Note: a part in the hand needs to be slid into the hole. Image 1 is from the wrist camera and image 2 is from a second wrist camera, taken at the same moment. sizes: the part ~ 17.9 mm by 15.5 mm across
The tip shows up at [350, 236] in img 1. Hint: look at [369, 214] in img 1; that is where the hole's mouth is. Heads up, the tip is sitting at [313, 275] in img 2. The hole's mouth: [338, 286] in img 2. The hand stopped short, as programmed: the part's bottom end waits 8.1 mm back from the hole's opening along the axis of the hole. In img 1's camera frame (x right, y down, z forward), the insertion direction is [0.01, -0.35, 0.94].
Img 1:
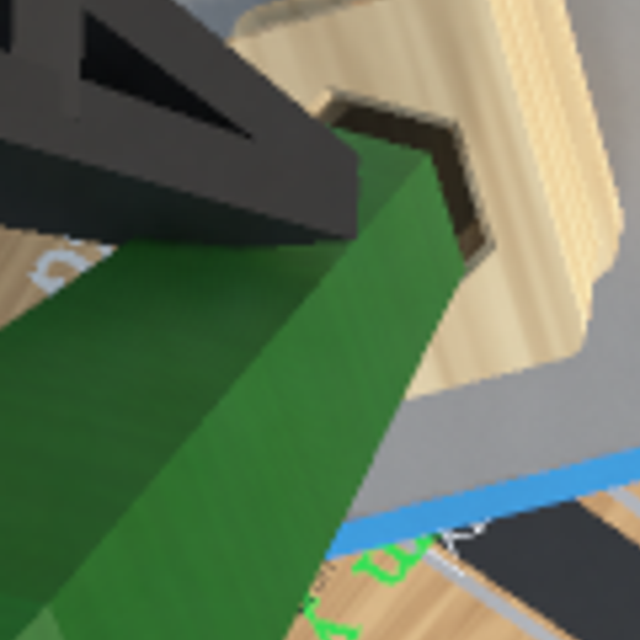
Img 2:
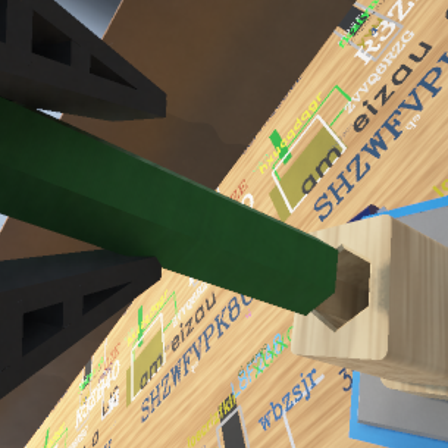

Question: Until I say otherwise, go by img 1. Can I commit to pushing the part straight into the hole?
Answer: Yes. It's lined up and straight, so guide it straight in.
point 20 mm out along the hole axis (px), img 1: [320, 271]
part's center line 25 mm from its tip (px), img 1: [276, 322]
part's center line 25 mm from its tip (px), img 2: [220, 238]
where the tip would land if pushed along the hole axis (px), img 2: [338, 286]
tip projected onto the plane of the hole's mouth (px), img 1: [368, 215]
